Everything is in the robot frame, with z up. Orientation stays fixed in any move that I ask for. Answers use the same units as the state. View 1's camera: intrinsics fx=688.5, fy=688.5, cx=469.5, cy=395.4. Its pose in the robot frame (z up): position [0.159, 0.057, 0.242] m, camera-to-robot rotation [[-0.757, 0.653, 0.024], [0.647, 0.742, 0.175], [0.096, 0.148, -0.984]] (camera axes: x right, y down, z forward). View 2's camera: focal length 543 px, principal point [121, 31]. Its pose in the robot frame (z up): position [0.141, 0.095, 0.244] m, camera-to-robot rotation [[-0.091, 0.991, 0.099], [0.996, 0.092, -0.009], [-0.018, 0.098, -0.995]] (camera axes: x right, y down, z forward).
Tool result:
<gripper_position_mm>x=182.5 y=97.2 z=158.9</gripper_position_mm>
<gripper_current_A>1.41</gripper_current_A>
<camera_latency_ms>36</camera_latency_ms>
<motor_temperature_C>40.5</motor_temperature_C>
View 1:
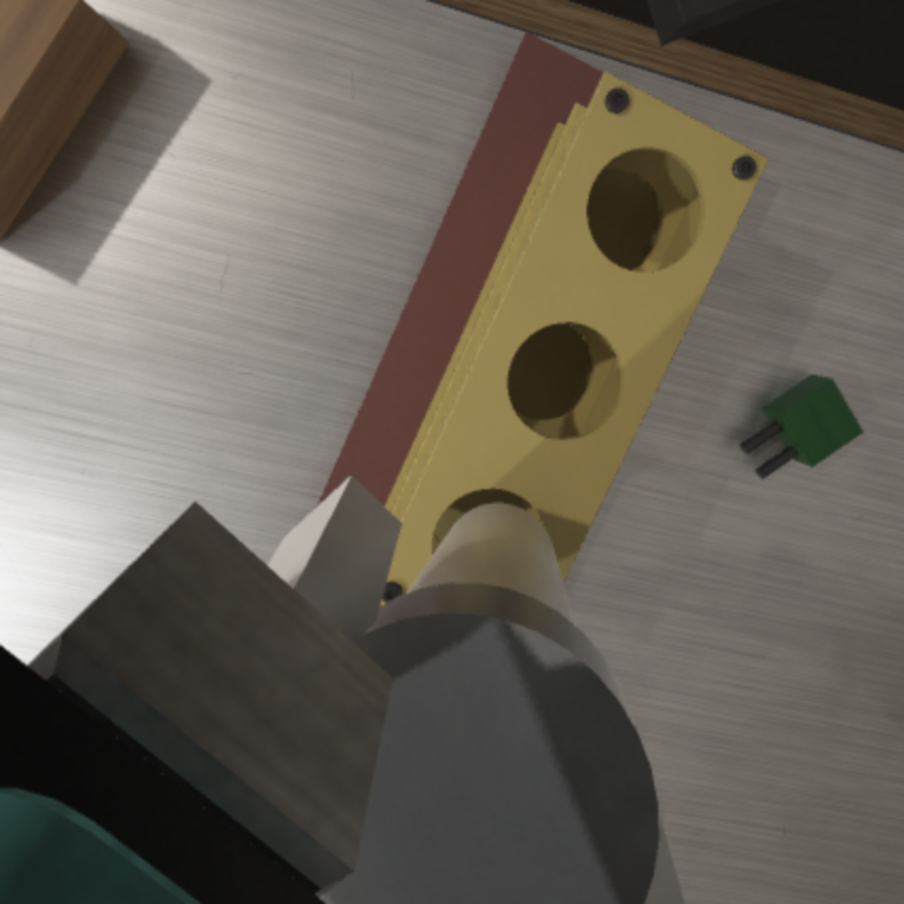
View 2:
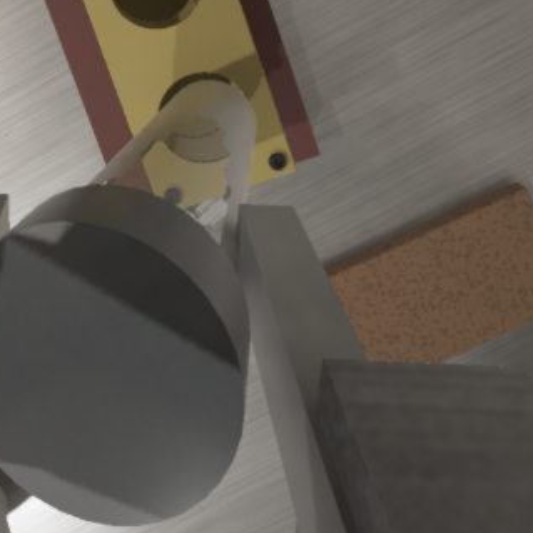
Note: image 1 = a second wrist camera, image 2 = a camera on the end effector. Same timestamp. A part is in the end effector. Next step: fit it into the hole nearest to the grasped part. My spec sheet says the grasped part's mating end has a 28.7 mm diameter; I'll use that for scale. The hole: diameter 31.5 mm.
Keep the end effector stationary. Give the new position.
x=182.5 y=97.2 z=158.9
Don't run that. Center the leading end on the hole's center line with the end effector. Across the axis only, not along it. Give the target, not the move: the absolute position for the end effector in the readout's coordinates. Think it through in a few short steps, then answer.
Now at x=182.5 y=97.2 z=158.9
Move by x=0.7 y=-0.8 z=0.0
x: 182.5 + 0.7 = 183.2
y: 97.2 - 0.8 = 96.4
z: 158.9 + 0.0 = 158.9
Answer: x=183.2 y=96.4 z=158.9
